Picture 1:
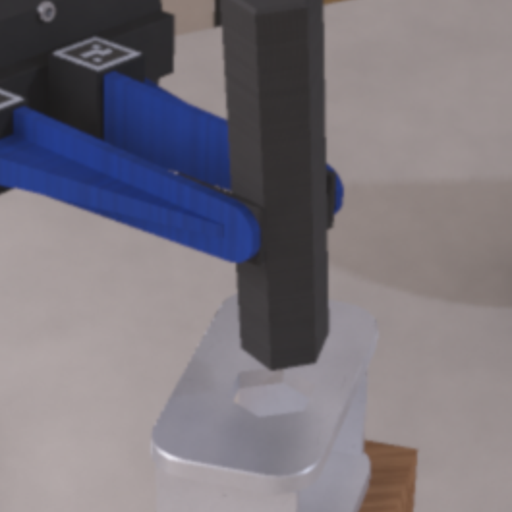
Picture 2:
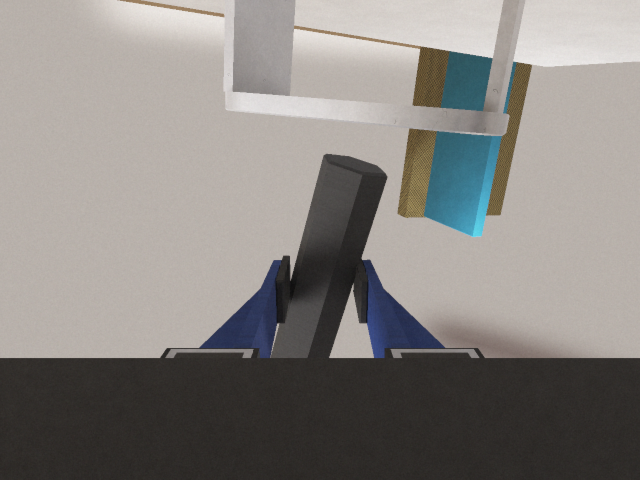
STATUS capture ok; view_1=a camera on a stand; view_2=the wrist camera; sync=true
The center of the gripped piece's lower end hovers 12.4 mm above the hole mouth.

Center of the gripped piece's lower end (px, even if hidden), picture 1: (285, 342)
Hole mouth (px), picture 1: (271, 391)
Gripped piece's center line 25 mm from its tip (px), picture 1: (282, 263)
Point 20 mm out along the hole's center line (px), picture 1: (272, 320)
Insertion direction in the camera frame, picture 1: [-0.03, 0.79, 0.61]
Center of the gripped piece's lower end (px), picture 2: (355, 163)
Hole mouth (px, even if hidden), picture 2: (348, 120)
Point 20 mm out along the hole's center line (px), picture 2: (341, 187)
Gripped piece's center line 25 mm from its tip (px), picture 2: (333, 237)
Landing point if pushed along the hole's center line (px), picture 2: (360, 121)
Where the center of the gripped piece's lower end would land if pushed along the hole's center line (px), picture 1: (284, 385)
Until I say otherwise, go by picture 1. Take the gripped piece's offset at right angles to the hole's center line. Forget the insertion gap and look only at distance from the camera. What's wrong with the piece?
Too far from the camera.
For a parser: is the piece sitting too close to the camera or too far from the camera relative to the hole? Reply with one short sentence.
It is too far from the camera.
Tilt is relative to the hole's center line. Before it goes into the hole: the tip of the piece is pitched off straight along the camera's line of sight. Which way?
Away from the lens
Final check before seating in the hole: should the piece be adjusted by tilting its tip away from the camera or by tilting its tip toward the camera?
It should be adjusted by tilting its tip 11° toward the camera.
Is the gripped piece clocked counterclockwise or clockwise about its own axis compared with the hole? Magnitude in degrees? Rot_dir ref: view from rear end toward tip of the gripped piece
2 degrees clockwise
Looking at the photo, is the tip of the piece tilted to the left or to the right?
To the right.
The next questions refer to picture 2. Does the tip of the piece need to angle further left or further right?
Further left
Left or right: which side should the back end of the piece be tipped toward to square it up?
Right
